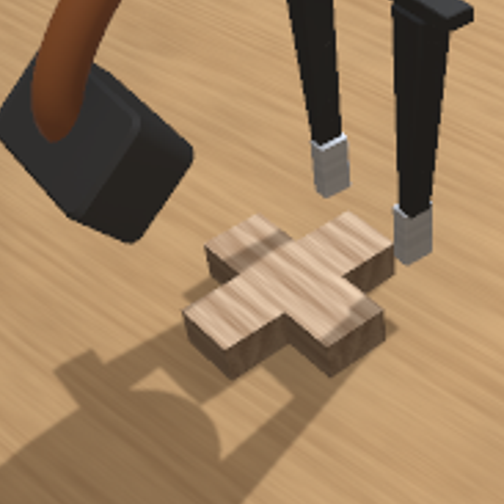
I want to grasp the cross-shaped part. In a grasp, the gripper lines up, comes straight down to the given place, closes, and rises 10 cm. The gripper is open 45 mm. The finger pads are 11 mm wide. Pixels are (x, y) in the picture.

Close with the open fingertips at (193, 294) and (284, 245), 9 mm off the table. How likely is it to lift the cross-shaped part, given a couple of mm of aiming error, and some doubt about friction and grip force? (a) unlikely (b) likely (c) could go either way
c
